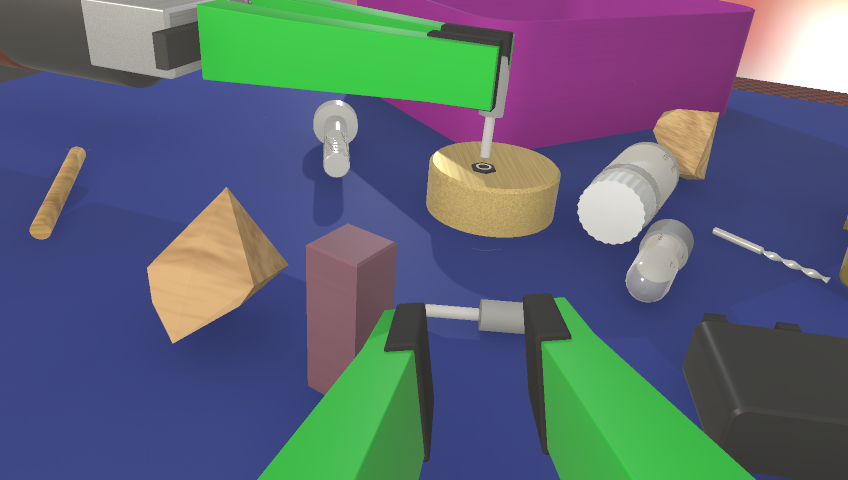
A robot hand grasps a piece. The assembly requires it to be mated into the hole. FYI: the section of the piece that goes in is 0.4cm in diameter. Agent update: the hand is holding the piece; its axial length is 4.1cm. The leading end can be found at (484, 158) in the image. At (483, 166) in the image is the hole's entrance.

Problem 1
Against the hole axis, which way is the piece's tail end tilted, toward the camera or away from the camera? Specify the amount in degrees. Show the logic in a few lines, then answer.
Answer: If it were straight, the piece would be seen about 69° from end-on
It's seen about 75° from end-on
Its tail end leans 75 - 69 = 6° away from the camera, so its leading end points toward the camera
So: Away, 6°

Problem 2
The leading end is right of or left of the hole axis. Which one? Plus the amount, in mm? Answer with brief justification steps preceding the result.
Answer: Leading end at (484, 158), hole at (483, 166)
Gap along the axis ≈ 4.1 mm
Pushed straight in, it lands at (483, 167)
Its miss has a component of 0.2 px left
Scale that way ≈ 2.4 px/mm
Offset = 0.2 / 2.4 = 0.1 mm
So: Left, 0.1 mm

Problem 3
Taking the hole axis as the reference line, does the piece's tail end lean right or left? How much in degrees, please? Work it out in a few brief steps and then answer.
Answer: Leading end at (484, 158)
10 mm back along its center line: (488, 134)
If it were straight, that would be at (487, 135)
The difference has a component of 0.6 px right
At about 2.45 px/mm, that's 0.6 / 2.45 = 0.2 mm
Its tail end leans asin(0.2 / 10) = 1° that way, so its leading end points left
So: Right, 1°
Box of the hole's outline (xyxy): [478, 164, 489, 168]
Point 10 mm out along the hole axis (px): (486, 144)
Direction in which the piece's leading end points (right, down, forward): [-0.11, 0.92, 0.38]
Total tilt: 6°
